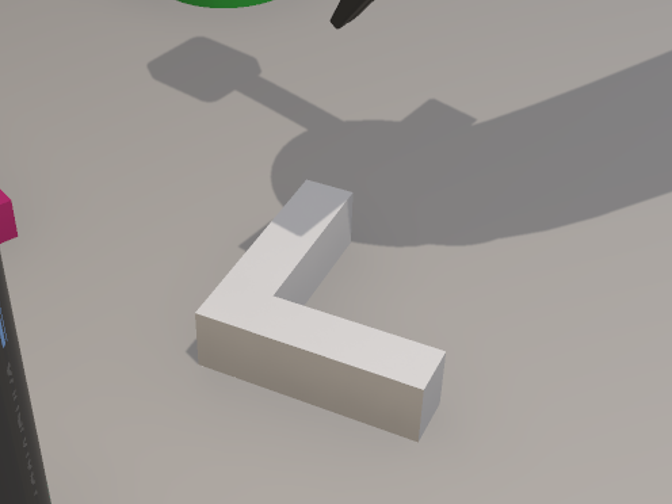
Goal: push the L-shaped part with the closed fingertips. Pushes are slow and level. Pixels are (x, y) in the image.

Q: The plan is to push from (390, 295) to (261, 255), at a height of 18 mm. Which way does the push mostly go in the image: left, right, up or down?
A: left

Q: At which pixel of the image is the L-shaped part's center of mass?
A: (304, 311)

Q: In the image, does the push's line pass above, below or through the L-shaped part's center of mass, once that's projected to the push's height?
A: Above it

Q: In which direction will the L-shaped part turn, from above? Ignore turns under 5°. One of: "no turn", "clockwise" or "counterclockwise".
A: counterclockwise
